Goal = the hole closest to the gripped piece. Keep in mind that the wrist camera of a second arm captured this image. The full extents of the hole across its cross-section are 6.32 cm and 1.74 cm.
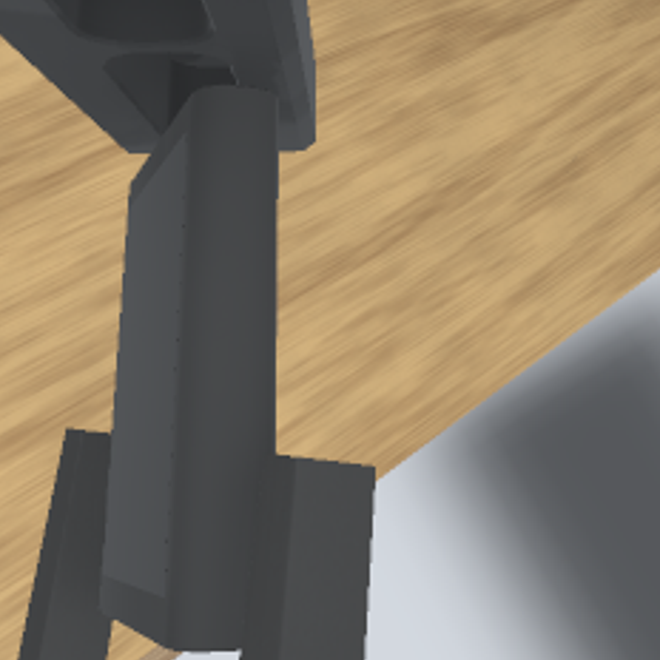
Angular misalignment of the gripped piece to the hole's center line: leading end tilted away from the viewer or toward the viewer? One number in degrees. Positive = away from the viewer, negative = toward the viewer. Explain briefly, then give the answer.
If it were straight, the gripped piece would be seen about 79° from end-on
It's seen about 72° from end-on
Its rear end leans 79 - 72 = 7° toward the viewer, so its leading end points away from the viewer
Answer: 7
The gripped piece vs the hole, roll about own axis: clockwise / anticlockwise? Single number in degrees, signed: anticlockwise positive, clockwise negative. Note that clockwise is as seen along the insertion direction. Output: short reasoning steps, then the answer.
Across its leading end, its midline runs from (156,143) to (233,150)
Matched to the hole, that would run from (156,147) to (234,146)
So it's rolled about 22° clockwise
Answer: -22
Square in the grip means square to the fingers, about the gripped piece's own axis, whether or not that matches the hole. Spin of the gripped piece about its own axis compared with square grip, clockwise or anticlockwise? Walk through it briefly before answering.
Across its leading end, its midline runs from (156,143) to (233,150)
Square in the fingers, that would run from (159,140) to (229,153)
So it's rolled about 14° anticlockwise
Answer: Anticlockwise
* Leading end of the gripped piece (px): (195,147)
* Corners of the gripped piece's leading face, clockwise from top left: (199,80), (288,90), (192,195), (124,190)
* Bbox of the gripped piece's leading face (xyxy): [124, 80, 288, 195]
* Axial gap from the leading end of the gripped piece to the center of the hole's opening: 6.7 mm
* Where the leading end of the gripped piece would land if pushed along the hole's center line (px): (196,106)
